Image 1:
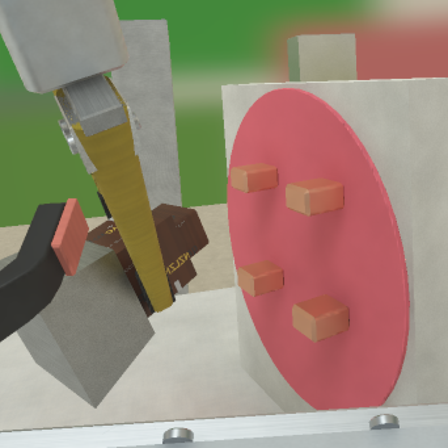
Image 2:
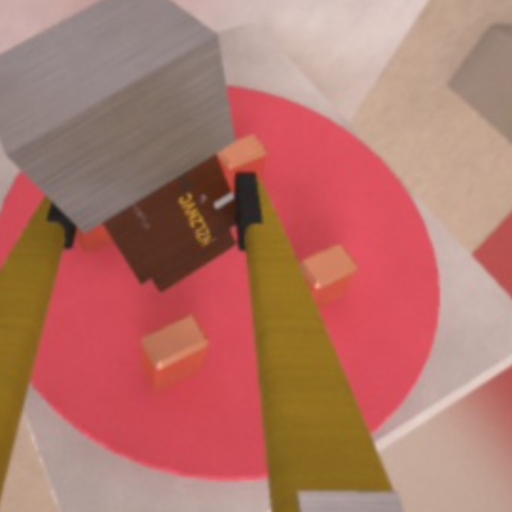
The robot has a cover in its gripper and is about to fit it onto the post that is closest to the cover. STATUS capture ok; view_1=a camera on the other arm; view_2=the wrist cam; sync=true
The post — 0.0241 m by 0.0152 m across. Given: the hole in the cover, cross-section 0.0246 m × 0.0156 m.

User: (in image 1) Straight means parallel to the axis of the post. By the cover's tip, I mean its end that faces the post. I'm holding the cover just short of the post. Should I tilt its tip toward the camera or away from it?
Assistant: Toward the camera.
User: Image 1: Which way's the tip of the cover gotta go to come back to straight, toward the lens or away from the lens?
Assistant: Toward
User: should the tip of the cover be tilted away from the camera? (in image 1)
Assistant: no
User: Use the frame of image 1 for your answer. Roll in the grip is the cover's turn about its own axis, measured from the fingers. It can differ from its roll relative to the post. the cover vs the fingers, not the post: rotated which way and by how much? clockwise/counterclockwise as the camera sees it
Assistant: counterclockwise, 26°
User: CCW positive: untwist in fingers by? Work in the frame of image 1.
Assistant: -26°
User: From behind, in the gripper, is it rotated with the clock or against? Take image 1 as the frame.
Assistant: against
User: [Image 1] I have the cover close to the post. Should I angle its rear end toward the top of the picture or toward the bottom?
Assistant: Top
